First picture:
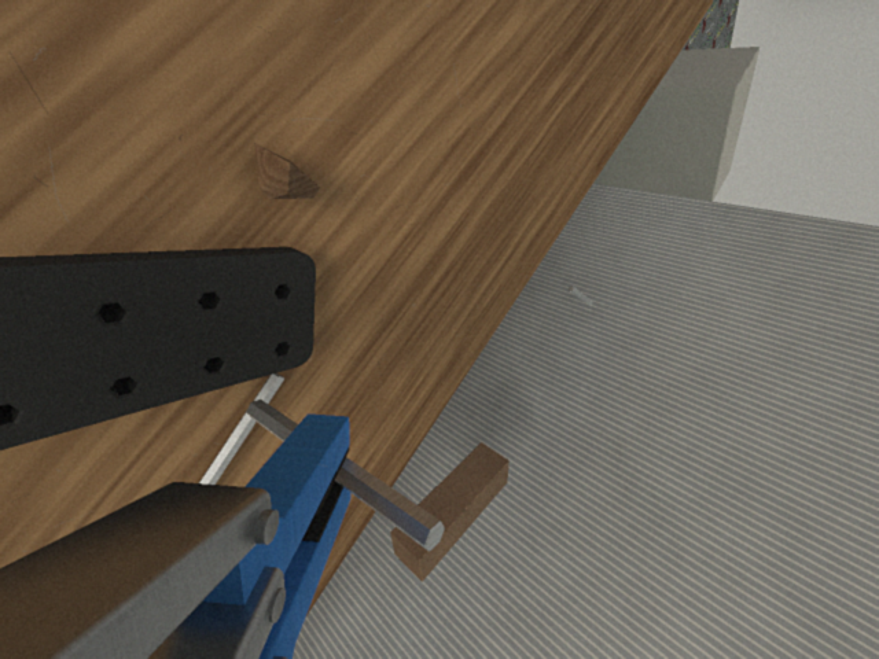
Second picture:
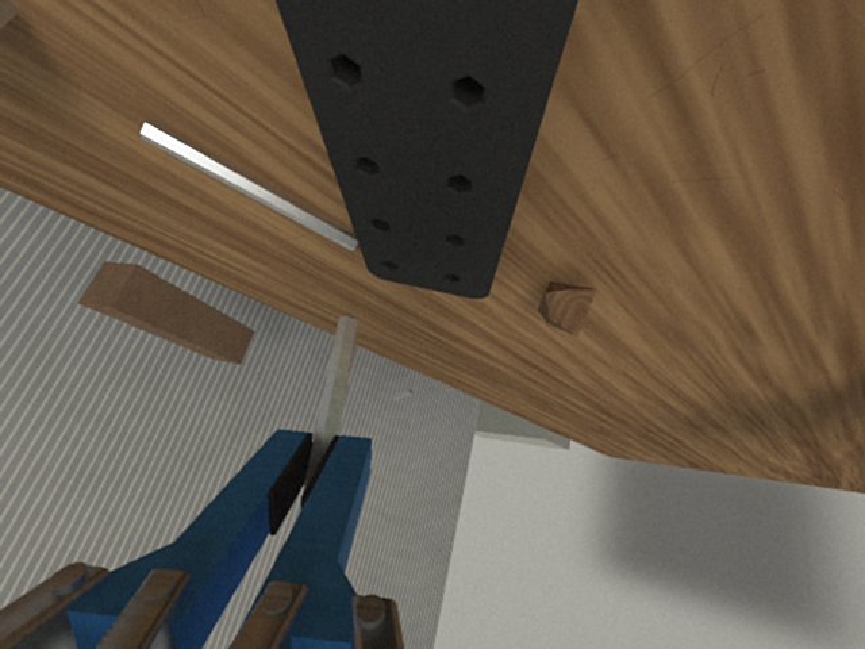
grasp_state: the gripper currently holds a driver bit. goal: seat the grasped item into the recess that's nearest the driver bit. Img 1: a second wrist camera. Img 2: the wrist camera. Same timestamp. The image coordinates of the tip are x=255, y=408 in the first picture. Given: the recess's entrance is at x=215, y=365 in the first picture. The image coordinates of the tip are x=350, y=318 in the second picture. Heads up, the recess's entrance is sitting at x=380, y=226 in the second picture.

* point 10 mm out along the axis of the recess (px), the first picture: x=225, y=376
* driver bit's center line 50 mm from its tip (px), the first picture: x=347, y=473
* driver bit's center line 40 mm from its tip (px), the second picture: x=324, y=448
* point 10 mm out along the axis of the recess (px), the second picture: x=372, y=249
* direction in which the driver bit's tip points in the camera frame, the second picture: [0.11, -0.94, 0.33]
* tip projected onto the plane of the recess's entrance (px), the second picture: x=381, y=225
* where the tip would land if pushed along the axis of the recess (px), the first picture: x=213, y=364
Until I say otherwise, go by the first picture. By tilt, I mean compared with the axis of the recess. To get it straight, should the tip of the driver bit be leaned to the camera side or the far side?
Lean it 5° to the camera side.
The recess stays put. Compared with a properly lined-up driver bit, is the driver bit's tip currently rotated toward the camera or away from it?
The tip is rotated 5° away from the camera.
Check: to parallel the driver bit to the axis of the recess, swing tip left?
no
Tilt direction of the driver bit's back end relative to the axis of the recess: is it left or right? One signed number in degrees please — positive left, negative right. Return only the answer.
-5
